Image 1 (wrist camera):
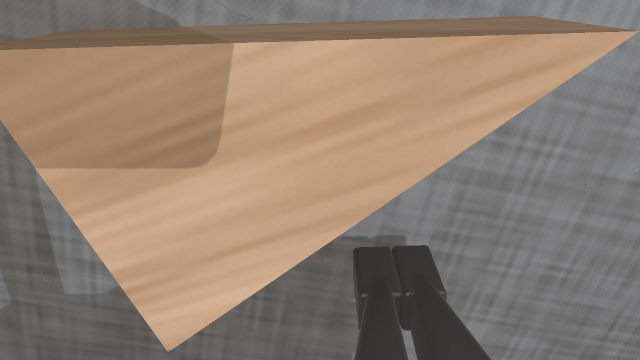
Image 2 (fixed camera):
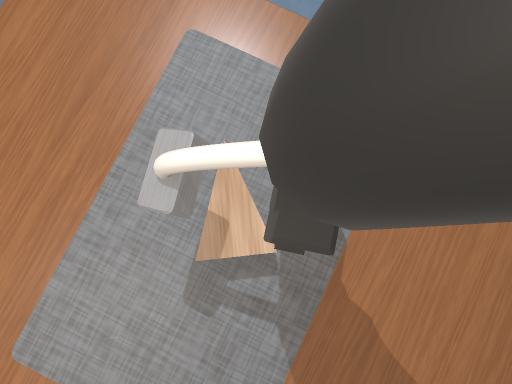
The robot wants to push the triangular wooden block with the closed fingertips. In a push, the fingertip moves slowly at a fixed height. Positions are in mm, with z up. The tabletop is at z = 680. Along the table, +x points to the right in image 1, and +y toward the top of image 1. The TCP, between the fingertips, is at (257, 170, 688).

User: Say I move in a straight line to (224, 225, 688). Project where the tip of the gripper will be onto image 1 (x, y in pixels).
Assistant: (271, 79)

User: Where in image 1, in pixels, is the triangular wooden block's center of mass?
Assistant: (254, 138)

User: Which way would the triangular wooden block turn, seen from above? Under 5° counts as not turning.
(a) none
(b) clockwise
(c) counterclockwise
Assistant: c

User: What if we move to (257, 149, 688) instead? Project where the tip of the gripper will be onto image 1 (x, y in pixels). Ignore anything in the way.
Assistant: (385, 317)

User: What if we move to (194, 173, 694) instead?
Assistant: (169, 269)
